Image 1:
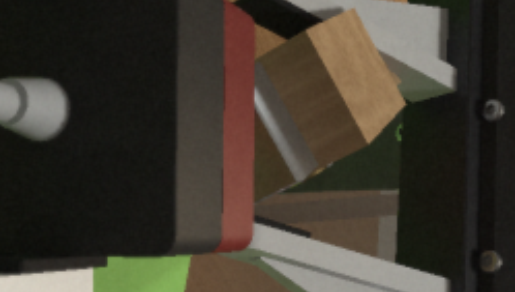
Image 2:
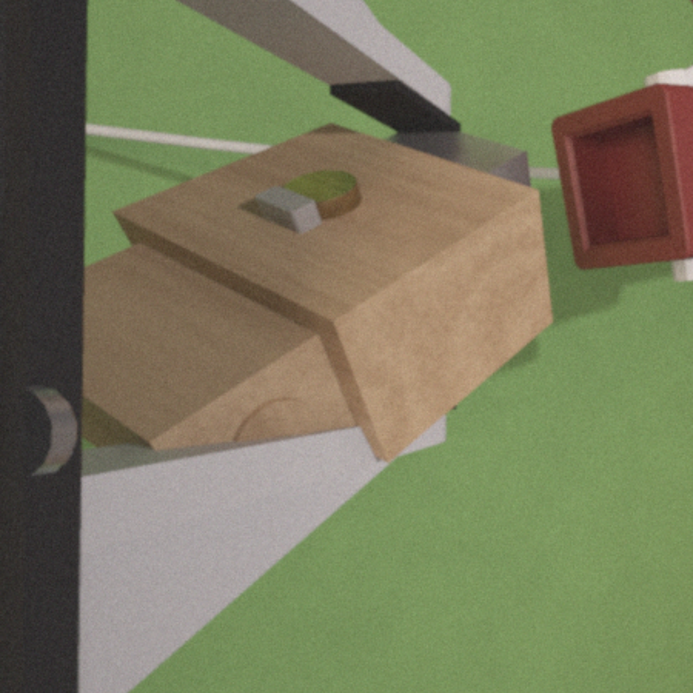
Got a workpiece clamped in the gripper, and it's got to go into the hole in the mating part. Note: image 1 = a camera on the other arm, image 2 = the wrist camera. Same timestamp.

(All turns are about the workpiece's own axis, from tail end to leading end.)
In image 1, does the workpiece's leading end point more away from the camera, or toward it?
Toward
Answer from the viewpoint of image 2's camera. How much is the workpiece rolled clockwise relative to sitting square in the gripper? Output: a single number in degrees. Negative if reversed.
24
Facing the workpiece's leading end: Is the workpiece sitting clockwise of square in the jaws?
No
